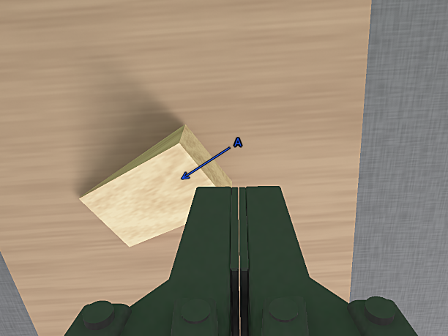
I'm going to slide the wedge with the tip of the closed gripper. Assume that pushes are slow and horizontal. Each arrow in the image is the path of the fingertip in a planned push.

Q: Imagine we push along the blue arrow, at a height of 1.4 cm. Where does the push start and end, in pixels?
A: From [229, 147] to [182, 178]

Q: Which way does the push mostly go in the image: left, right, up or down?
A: left

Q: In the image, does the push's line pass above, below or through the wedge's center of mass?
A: Through it

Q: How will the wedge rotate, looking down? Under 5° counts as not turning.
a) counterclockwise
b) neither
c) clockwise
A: b
